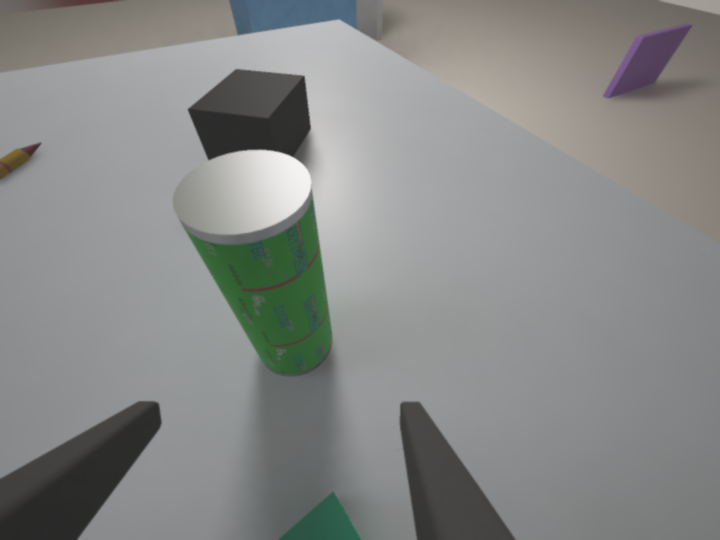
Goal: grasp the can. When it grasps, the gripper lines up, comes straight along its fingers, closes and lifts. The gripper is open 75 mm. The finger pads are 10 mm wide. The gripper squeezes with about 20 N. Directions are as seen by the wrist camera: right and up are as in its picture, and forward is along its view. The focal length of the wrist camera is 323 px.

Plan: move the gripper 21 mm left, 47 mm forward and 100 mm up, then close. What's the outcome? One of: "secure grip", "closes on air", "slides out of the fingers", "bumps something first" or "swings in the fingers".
slides out of the fingers

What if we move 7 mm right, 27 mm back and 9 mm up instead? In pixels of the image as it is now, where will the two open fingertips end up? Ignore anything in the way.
[119, 426] and [445, 427]

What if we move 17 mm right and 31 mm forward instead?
[249, 380] and [433, 380]
